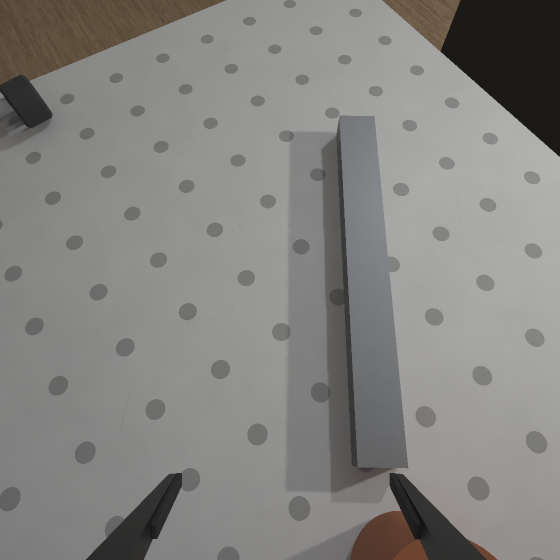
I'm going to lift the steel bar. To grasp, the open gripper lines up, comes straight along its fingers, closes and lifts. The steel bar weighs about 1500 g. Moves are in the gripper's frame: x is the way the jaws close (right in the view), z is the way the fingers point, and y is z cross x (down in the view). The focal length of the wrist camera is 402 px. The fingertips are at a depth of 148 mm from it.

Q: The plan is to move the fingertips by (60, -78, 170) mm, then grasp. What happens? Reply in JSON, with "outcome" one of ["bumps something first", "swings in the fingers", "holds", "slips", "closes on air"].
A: {"outcome": "holds"}

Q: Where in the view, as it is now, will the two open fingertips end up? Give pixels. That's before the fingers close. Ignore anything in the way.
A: (311, 265) and (409, 265)

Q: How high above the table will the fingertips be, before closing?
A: 6 mm

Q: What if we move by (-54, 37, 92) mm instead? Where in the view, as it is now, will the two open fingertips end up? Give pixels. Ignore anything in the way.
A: (132, 457) and (258, 457)

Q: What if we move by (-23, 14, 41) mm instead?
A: (156, 461) and (317, 461)

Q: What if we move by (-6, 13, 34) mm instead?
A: (188, 466) and (356, 466)
